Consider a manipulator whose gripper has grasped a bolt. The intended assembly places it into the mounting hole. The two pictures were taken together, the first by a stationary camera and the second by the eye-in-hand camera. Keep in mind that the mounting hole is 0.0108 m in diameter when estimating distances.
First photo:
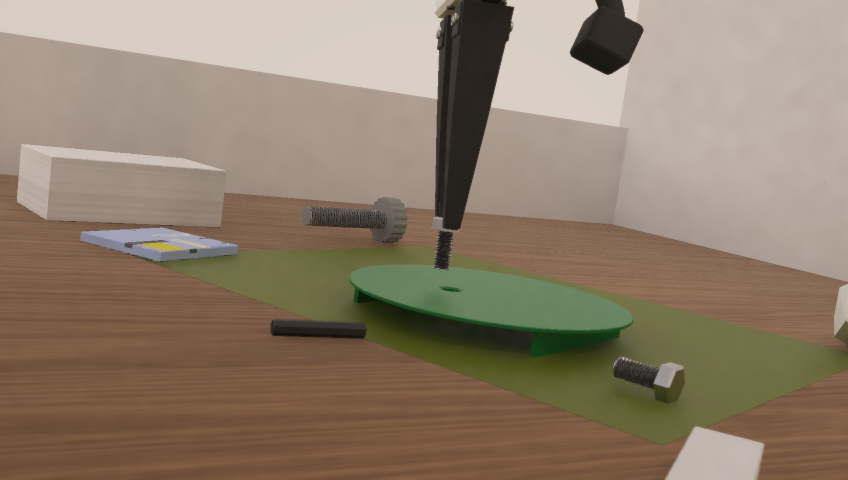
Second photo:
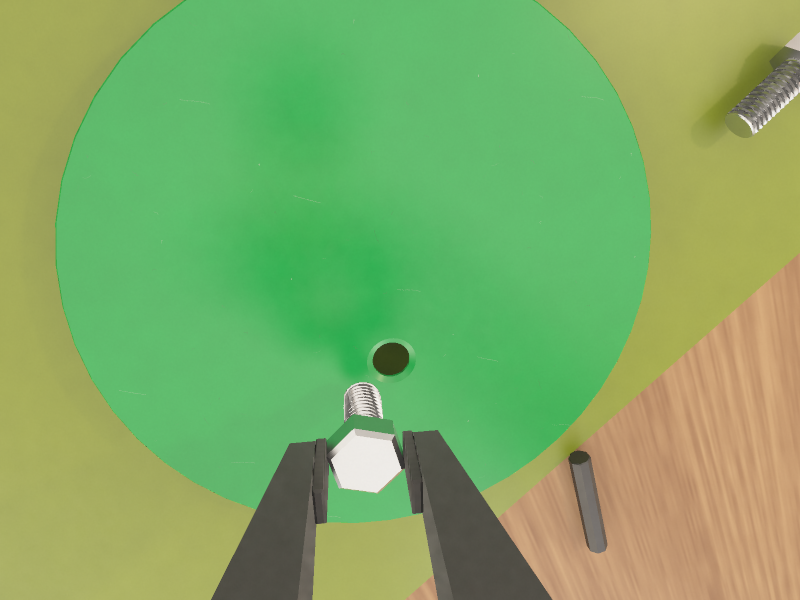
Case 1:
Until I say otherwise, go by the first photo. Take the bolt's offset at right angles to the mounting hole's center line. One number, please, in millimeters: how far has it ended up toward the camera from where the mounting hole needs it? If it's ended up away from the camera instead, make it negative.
-8.5 mm

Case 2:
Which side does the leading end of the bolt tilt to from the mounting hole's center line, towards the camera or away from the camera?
towards

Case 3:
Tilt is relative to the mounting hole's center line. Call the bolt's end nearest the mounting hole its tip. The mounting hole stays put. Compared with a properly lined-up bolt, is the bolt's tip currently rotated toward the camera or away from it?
The tip is rotated 4° toward the camera.
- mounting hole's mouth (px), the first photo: (450, 289)
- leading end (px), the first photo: (441, 269)
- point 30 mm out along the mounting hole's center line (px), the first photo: (458, 236)
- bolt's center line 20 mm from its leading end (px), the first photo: (445, 233)
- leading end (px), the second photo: (362, 397)
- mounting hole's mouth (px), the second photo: (391, 361)
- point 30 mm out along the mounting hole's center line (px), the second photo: (411, 418)
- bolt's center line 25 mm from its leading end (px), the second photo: (365, 453)
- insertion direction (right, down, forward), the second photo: [-0.18, -0.32, 0.93]
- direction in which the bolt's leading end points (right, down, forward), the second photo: [-0.11, -0.32, 0.94]
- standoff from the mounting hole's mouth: 9.1 mm
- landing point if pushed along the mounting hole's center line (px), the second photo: (359, 381)
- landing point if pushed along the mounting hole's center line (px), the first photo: (438, 284)

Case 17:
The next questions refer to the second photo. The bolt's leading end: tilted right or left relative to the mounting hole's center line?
right

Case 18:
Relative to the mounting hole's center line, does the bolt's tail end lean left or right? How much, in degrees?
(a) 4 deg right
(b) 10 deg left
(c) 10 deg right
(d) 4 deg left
d
